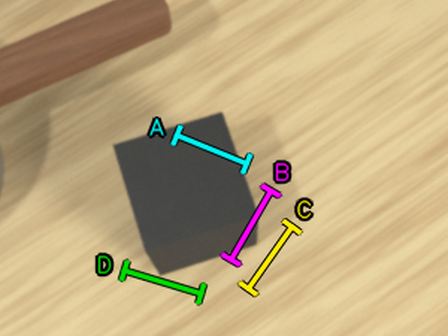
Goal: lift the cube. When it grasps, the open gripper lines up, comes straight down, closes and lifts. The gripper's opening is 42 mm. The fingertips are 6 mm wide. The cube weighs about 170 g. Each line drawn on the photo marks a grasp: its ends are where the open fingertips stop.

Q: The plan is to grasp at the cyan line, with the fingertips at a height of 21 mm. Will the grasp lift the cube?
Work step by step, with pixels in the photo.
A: Open fingertips: (176, 135) and (246, 163)
Way in: clear.
The fingers overlap it by 36 mm from their tips.
They meet a corner or a slope.
That's too steep for friction to hold.
Answer: No
